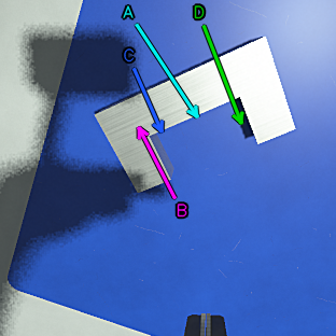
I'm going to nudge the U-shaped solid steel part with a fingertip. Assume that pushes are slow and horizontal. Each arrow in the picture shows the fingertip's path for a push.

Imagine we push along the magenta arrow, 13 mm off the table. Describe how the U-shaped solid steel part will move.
It slides, and turns clockwise by about 30° (seen from above).
